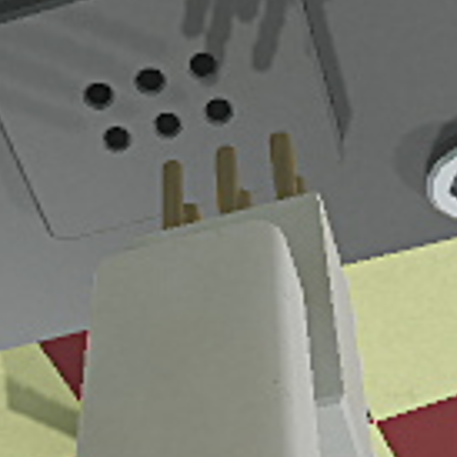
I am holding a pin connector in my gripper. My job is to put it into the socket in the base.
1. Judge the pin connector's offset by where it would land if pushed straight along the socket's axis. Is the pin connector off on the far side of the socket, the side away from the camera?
Yes
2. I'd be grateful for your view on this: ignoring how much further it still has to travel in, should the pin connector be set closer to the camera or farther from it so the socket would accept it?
closer
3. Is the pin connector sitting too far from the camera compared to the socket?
Yes
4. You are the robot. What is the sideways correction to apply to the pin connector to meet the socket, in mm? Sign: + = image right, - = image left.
-4.7 mm
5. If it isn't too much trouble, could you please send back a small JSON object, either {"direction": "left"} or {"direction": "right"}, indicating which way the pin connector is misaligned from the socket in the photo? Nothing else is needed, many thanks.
{"direction": "right"}
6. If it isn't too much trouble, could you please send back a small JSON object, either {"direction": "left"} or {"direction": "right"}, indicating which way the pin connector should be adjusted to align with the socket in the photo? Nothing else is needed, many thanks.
{"direction": "left"}
